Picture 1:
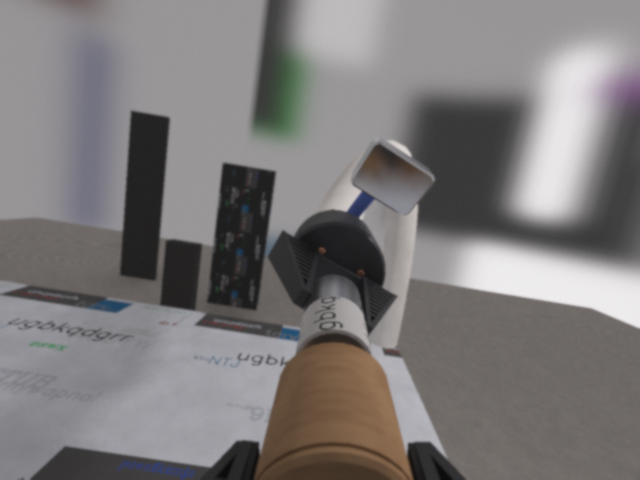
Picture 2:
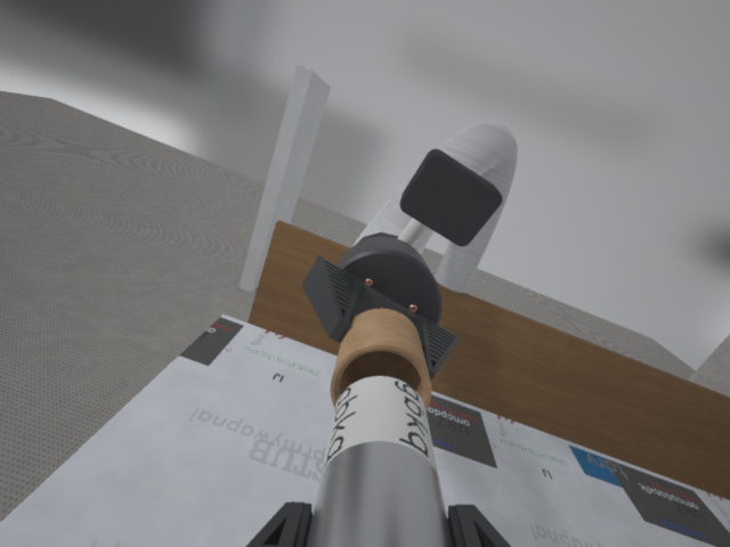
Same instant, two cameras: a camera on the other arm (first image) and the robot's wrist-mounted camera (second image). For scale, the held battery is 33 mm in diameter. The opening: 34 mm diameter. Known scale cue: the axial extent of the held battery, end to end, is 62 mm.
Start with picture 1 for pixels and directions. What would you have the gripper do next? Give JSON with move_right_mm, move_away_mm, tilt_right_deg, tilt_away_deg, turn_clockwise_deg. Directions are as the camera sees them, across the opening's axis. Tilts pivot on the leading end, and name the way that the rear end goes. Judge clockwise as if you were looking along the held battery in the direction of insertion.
{"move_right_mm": -0.2, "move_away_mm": -0.2, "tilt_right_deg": 0, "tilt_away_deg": 0, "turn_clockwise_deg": 0}
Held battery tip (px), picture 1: [333, 364]
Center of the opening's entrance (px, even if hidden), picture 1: [333, 391]
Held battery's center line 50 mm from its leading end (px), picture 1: [333, 307]
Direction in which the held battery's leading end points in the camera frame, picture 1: [-0.01, 0.25, -0.97]
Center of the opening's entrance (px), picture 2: [380, 391]
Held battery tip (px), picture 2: [380, 416]
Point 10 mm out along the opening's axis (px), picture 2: [380, 407]
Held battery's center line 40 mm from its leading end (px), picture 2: [379, 525]
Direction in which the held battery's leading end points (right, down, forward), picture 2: [0.01, -0.25, 0.97]
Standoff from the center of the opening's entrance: 15.0 mm
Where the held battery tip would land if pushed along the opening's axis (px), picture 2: [380, 391]
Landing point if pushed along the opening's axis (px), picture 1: [333, 391]
